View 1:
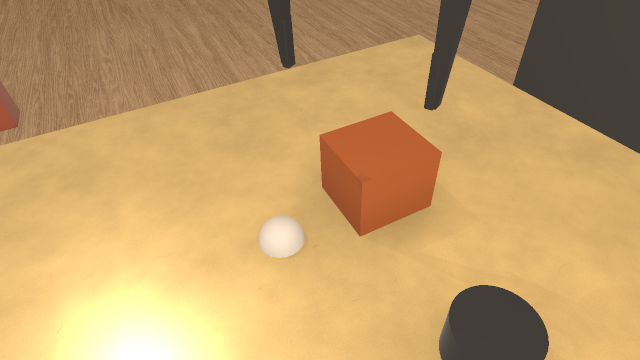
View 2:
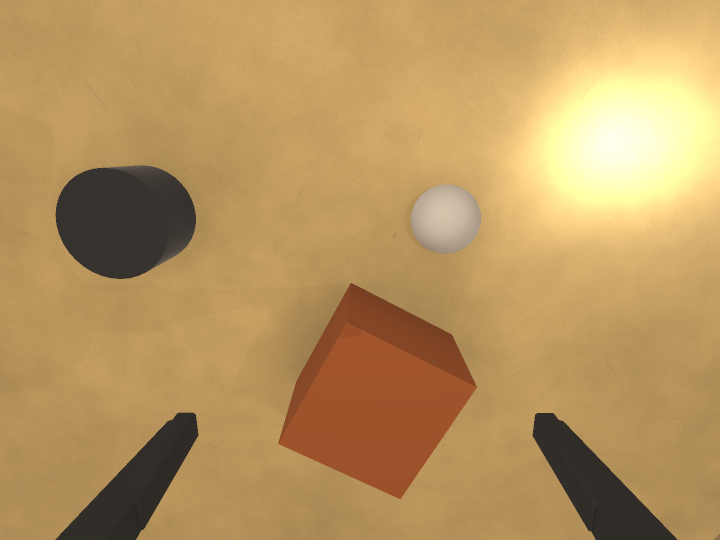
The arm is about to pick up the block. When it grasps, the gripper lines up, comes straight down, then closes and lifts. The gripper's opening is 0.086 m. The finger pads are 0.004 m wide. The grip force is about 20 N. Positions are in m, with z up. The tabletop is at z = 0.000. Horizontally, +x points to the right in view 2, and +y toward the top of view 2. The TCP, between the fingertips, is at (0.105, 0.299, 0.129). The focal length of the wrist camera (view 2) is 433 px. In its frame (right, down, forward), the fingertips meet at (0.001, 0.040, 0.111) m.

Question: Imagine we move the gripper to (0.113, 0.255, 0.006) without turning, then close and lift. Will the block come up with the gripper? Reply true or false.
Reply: true

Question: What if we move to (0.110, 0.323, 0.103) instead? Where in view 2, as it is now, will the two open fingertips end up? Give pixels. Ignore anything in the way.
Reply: (236, 302) and (522, 302)

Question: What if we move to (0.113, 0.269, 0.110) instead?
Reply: (253, 467) and (524, 468)

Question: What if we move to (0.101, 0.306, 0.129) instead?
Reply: (179, 400) and (519, 400)

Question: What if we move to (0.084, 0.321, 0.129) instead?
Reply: (100, 344) and (452, 344)

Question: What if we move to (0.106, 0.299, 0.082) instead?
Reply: (246, 344) and (484, 344)

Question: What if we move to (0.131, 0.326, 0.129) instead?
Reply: (293, 328) and (653, 327)
